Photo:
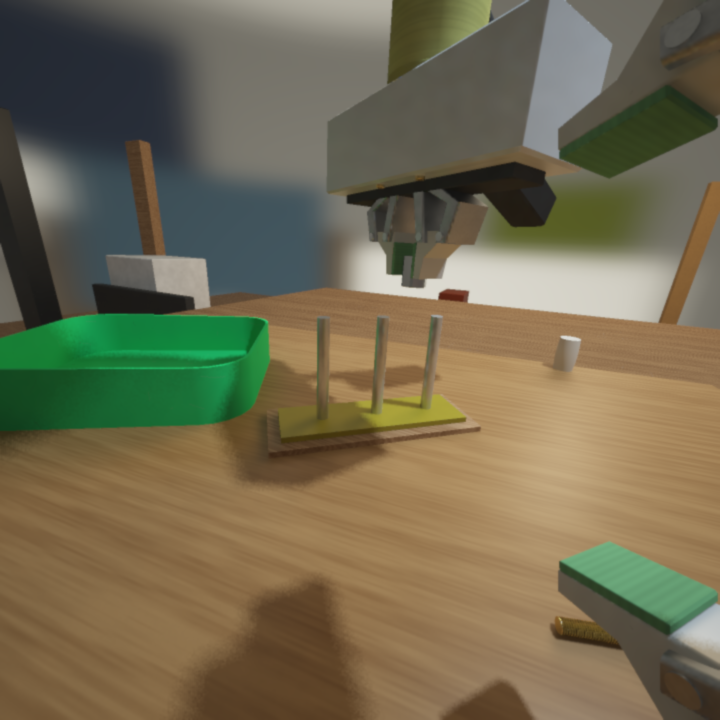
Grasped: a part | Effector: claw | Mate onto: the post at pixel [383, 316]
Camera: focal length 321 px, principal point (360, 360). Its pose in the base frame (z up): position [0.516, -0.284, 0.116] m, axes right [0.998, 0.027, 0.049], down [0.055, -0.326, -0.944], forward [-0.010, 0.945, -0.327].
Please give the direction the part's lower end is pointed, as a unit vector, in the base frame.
[0.00, 0.00, -1.00]

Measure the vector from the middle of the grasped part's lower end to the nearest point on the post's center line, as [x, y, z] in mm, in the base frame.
[-18.3, -8.6, 0.0]

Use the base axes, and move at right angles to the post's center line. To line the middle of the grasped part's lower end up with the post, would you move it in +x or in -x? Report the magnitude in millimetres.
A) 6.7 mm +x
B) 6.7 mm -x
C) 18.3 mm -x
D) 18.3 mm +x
C

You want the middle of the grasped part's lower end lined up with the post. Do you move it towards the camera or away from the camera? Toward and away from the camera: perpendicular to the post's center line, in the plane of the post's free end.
towards

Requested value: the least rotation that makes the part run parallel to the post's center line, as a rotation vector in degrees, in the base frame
[0, 0, 0]

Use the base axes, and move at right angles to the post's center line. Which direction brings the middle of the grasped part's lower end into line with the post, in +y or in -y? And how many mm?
Unclear from this view: somewhere between 16.0 mm -y and 2.0 mm -y. A closer look or another angle would help.

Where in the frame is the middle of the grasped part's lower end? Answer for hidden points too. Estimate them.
(413, 286)

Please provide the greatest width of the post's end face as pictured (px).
12 px

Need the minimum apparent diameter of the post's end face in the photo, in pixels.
2 px

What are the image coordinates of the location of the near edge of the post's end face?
(383, 317)

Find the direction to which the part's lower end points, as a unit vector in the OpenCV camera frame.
[-0.05, 0.94, 0.33]

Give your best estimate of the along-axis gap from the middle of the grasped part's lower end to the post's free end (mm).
18.6 mm

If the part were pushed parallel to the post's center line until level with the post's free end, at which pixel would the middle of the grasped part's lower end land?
(410, 315)
